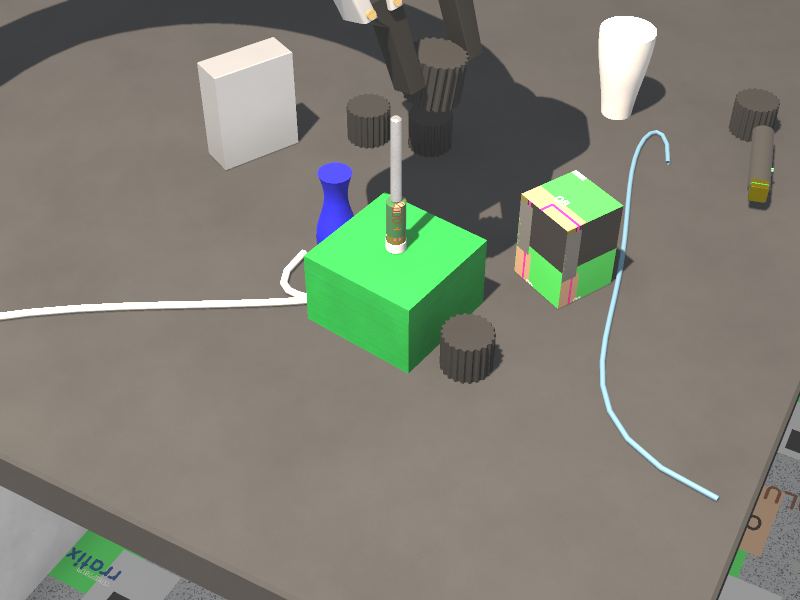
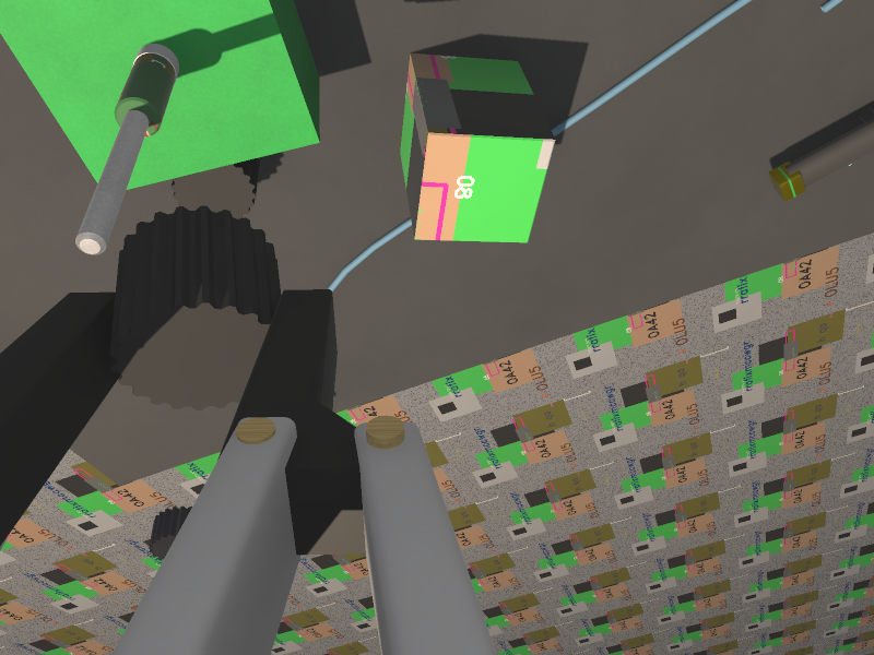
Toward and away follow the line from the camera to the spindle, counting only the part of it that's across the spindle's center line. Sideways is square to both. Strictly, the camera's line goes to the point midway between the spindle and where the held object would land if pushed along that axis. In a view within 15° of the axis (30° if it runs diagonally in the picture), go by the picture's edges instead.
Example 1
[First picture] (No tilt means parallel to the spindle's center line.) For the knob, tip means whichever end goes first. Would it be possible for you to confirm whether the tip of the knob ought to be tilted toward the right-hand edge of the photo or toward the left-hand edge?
It ought to be tilted toward the right-hand edge.
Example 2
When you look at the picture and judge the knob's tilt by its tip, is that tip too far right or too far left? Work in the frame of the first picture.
The tip is too far left.
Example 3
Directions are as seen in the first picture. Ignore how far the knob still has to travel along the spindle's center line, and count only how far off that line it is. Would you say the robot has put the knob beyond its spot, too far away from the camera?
Yes
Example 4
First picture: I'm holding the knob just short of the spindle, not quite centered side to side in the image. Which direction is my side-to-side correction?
Leftward.
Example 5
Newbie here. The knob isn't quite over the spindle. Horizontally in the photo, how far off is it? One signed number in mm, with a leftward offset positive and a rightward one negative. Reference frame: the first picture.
-17.0 mm
